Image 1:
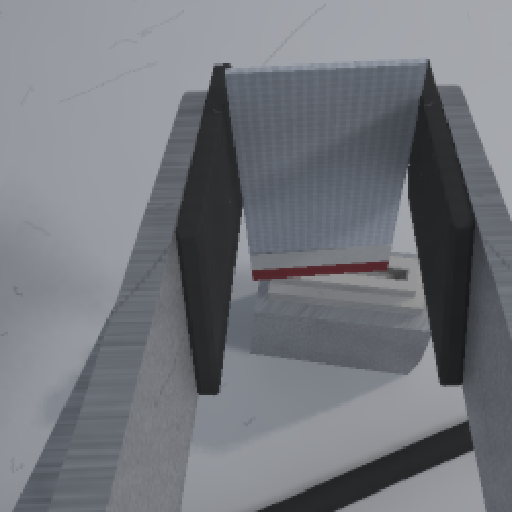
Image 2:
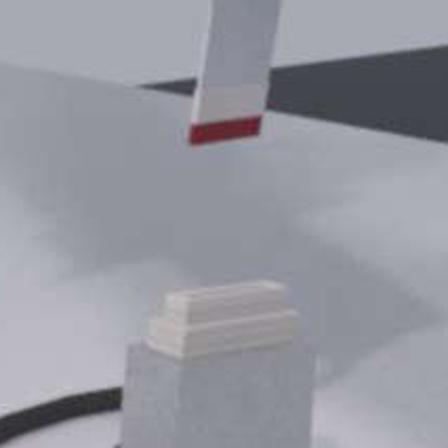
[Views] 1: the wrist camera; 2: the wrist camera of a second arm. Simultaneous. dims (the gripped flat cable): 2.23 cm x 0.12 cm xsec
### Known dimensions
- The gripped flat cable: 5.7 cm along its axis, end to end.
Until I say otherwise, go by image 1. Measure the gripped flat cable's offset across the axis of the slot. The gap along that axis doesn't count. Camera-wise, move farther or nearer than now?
Farther

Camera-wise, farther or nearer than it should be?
Nearer

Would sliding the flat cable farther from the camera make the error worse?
No

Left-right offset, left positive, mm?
5.1 mm

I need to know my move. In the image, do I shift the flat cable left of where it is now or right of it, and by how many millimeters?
Right of it, 5.1 mm

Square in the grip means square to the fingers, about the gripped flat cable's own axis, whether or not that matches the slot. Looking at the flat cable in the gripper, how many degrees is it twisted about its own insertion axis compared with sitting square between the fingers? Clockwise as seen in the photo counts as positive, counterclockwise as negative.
-3.0°

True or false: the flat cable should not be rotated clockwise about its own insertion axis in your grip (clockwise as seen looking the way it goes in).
False

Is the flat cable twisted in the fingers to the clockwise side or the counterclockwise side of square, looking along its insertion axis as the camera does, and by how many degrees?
the counterclockwise side, 3.0 degrees

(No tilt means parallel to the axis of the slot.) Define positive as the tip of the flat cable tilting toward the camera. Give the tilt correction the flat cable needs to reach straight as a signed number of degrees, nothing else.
-6.2

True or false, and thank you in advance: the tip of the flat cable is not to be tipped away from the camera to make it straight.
False

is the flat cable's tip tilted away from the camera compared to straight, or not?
no

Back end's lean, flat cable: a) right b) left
a

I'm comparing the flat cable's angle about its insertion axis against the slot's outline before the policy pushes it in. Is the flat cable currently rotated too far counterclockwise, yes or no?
Yes.

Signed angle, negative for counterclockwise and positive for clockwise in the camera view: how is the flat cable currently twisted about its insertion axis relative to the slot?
-11.0°

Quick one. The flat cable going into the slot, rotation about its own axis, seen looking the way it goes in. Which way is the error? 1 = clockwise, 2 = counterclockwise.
2
